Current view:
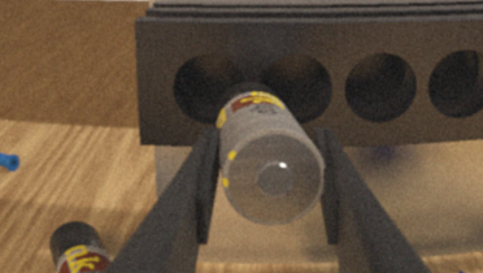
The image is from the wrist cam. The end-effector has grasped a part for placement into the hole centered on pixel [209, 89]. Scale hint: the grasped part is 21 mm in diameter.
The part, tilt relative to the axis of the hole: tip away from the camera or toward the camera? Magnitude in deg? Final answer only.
away, 9°

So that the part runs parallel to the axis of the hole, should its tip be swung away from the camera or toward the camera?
toward

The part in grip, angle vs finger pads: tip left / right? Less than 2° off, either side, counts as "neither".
left

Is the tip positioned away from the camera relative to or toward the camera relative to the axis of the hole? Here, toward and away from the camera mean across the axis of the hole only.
away

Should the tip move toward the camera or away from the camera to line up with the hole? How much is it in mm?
toward, 4.9 mm

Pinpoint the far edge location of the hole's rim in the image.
(203, 123)

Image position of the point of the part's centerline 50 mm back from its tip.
(265, 155)

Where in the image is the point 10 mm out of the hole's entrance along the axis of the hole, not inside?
(206, 99)

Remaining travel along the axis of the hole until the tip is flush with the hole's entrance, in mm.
2.9 mm

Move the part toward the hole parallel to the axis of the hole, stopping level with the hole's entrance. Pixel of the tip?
(249, 112)

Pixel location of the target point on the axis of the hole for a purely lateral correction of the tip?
(208, 92)
